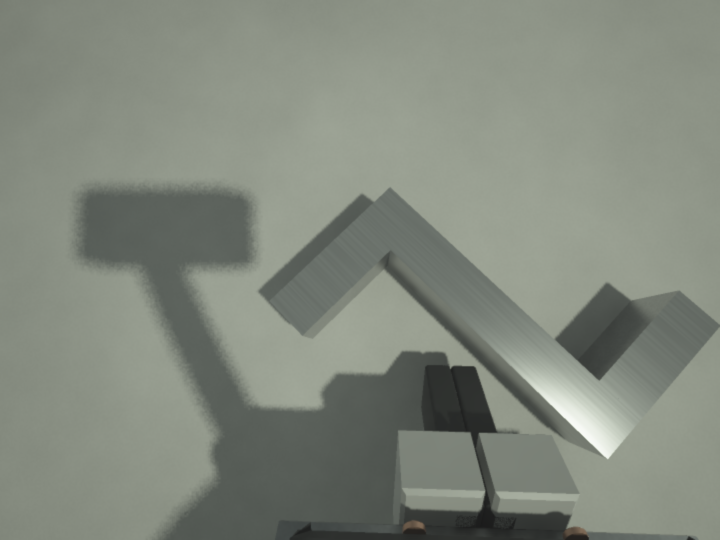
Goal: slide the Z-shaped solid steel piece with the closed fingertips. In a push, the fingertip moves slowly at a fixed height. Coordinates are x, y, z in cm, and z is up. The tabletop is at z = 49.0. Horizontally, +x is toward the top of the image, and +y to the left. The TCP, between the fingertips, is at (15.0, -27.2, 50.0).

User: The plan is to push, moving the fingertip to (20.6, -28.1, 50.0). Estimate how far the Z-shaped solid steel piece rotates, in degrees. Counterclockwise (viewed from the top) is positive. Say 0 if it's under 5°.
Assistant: -19

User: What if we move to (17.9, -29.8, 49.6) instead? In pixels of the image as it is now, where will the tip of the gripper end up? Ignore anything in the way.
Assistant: (511, 304)

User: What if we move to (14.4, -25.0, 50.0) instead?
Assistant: (386, 402)
